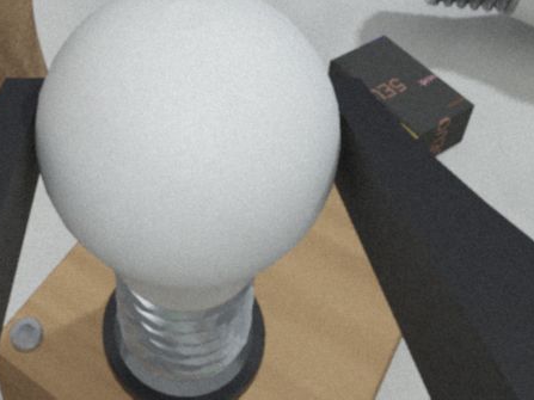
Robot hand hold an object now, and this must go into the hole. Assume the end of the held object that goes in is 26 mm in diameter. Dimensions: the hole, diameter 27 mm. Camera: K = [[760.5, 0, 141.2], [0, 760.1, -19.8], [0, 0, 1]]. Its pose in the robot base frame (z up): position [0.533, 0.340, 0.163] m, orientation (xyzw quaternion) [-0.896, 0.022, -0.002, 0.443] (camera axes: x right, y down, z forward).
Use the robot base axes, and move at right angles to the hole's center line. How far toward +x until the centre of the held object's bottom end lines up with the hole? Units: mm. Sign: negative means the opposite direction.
0
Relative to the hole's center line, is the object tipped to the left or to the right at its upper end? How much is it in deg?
1° left
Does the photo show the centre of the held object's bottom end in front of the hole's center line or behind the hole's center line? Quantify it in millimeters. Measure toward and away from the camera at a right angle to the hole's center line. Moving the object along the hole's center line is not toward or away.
0 mm
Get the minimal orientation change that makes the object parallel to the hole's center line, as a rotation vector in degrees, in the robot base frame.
[0, 1, 0]
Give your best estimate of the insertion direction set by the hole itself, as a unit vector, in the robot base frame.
[0.00, 0.00, -1.00]
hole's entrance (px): (183, 324)
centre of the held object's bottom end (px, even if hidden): (183, 318)
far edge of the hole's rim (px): (185, 263)
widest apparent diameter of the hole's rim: 139 px
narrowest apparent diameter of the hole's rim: 132 px
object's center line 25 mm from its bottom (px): (184, 243)
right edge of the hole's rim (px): (252, 329)
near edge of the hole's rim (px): (181, 396)
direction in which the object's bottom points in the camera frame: [0.03, 0.79, 0.61]
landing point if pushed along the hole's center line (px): (183, 323)
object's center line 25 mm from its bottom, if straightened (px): (186, 243)
